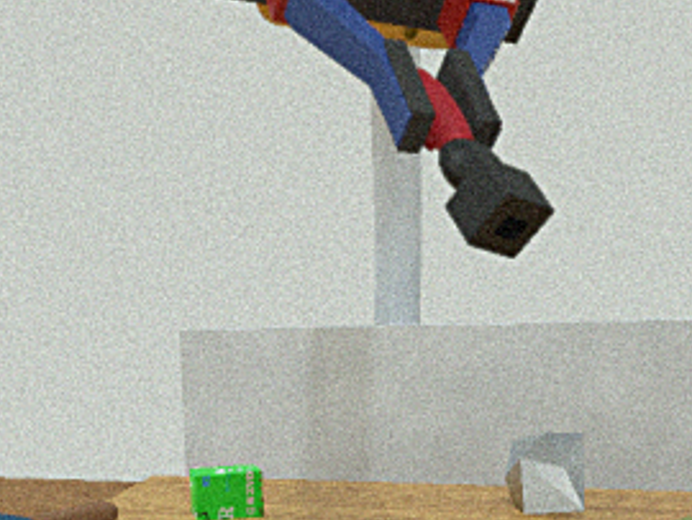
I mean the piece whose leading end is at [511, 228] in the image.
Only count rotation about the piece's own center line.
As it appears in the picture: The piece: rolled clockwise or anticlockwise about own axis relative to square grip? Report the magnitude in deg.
Clockwise, 16°
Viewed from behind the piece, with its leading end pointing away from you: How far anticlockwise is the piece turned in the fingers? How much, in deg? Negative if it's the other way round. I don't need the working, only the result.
16
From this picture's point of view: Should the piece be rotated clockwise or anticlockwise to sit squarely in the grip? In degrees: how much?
Anticlockwise, 16°
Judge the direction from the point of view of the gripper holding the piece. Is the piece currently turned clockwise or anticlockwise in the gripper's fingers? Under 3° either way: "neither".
Anticlockwise
